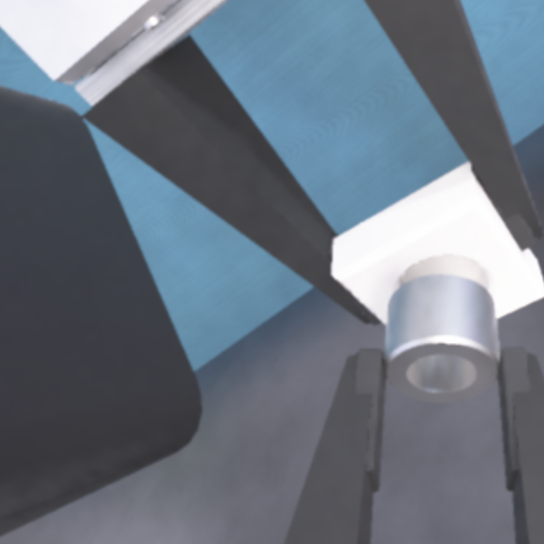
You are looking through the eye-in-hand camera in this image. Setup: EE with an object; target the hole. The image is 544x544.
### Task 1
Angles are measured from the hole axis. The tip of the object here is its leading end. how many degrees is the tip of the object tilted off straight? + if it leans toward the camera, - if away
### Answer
+4°
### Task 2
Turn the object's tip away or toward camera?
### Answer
away
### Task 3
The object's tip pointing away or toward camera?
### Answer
toward
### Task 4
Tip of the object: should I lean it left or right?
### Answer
Left.
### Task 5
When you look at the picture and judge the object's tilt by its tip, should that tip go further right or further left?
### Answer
The tip should go further left.
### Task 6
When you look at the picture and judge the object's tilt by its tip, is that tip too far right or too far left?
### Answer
The tip is too far right.
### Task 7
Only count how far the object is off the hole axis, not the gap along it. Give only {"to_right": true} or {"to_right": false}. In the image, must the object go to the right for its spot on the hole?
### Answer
{"to_right": true}
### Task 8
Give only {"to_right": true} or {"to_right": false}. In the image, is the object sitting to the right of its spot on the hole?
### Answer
{"to_right": false}
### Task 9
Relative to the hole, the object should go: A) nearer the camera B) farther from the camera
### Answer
B
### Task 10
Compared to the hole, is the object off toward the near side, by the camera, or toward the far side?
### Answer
Toward the near side, 17.0 mm.
